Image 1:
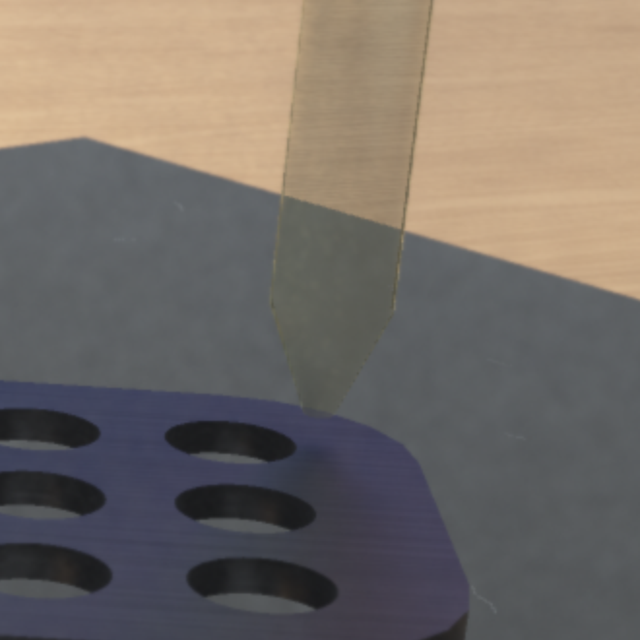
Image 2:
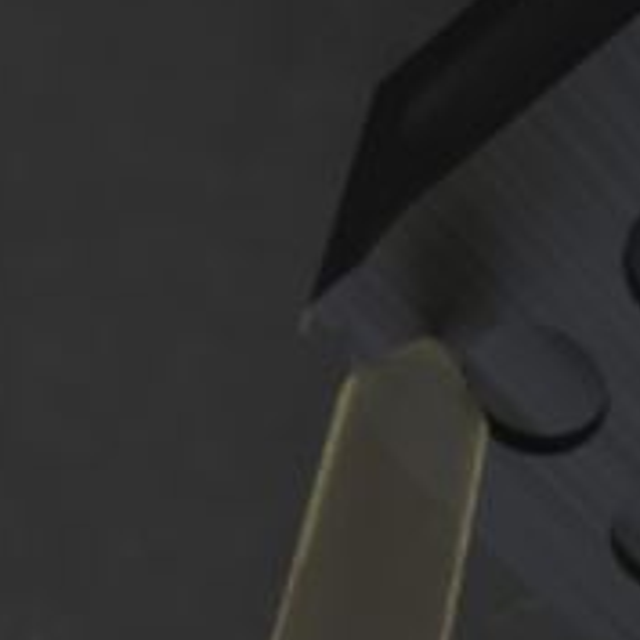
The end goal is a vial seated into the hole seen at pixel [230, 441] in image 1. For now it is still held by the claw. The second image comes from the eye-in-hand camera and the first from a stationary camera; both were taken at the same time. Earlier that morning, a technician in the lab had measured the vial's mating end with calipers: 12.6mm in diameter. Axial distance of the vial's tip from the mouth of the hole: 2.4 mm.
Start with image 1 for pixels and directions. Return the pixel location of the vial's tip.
(318,413)
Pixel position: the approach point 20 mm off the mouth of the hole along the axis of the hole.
(250,249)
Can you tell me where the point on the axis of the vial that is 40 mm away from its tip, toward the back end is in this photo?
(365,20)
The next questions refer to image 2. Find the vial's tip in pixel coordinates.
(428,354)
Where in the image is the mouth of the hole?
(534,391)
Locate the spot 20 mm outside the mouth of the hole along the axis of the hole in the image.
(513,516)
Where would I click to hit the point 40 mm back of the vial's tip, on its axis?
(365,628)
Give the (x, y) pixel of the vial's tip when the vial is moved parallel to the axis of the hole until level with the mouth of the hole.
(431,340)
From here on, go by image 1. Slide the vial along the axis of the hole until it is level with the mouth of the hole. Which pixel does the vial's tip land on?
(315,435)
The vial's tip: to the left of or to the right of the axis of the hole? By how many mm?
Right, 8.6 mm
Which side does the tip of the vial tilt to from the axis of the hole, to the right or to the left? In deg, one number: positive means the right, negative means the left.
0.0
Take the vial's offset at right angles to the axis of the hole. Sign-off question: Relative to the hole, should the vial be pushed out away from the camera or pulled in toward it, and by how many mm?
In toward the camera, 5.0 mm
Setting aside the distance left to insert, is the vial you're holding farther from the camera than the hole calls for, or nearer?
Farther
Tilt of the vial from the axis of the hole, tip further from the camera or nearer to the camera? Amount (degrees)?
0.0°
